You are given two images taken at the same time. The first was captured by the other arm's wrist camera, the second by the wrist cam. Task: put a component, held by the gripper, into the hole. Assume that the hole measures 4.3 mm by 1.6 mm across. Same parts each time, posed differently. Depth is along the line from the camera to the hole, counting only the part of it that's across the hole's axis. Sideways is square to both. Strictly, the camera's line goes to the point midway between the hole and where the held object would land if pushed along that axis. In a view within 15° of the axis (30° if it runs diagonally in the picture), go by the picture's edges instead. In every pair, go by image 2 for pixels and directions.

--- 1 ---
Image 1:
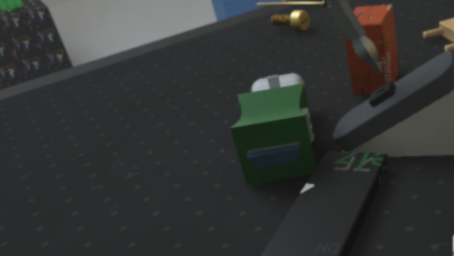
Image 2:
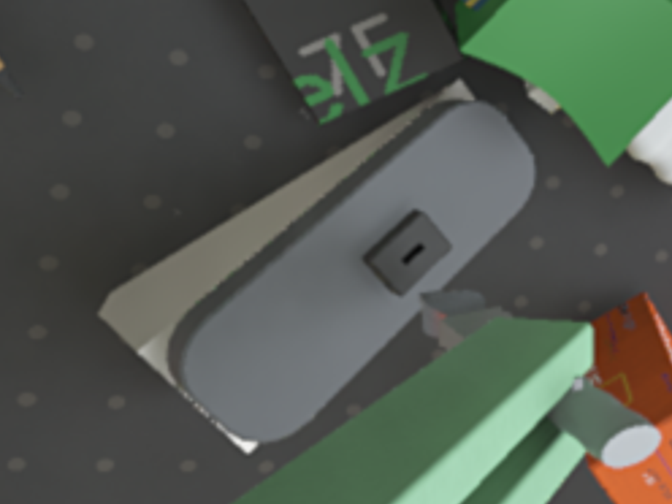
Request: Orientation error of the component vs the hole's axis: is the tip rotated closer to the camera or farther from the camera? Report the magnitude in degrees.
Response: Farther, 5.3°
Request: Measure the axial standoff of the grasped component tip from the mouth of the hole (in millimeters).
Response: 6.0 mm

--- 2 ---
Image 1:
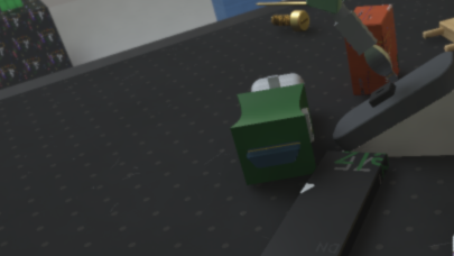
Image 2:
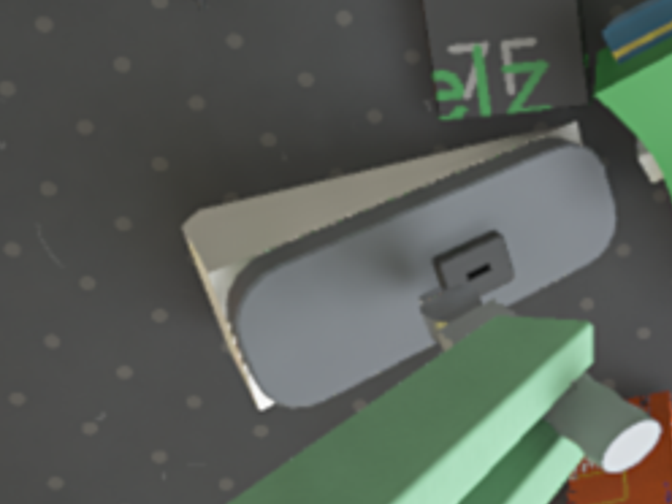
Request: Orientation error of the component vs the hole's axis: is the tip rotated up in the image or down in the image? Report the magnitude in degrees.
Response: Down, 3.8°
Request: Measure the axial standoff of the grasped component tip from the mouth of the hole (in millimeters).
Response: 0.2 mm

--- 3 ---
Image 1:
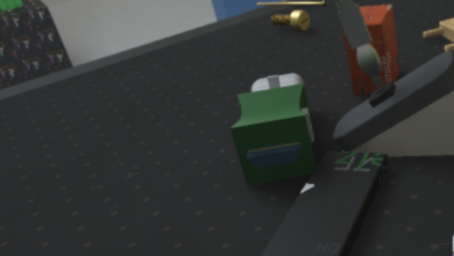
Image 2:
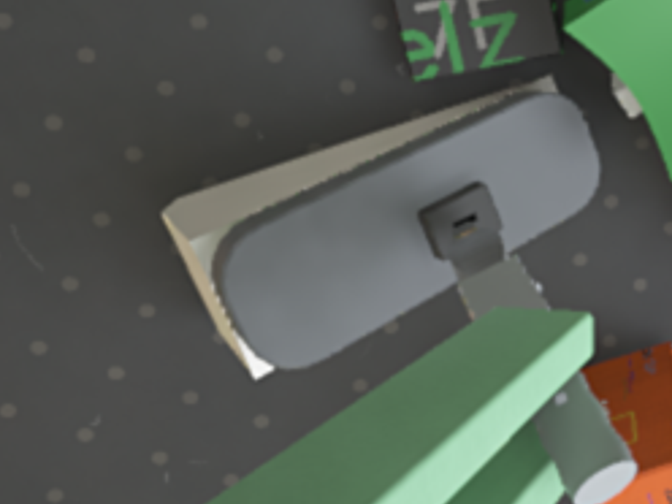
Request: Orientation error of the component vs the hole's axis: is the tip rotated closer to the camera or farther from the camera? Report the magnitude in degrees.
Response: Farther, 2.0°
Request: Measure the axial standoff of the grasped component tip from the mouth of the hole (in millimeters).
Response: 2.3 mm

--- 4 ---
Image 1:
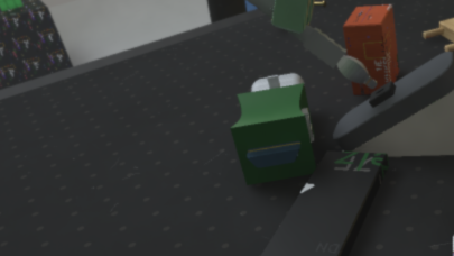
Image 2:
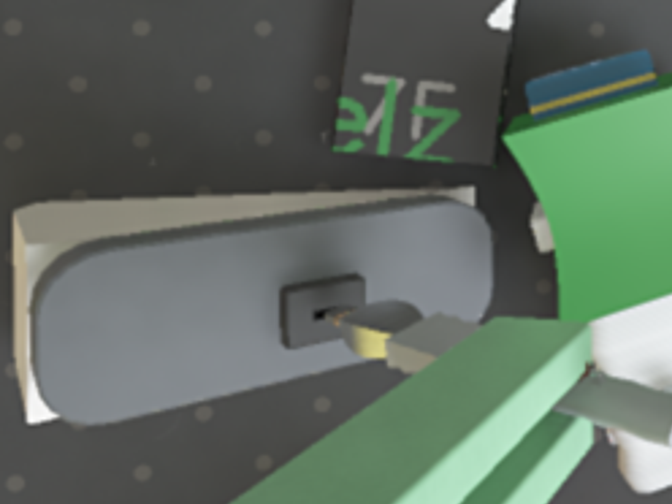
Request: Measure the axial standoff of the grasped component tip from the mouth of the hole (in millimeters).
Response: 3.3 mm

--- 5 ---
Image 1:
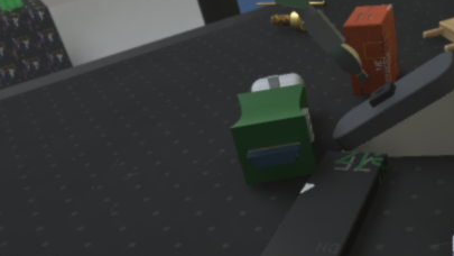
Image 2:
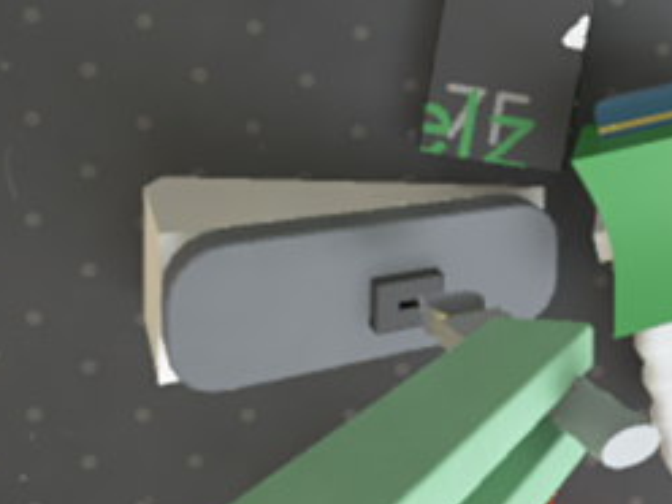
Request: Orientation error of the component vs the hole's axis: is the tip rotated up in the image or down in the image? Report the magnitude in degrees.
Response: Down, 5.8°
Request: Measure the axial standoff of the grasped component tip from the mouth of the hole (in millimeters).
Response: 9.4 mm
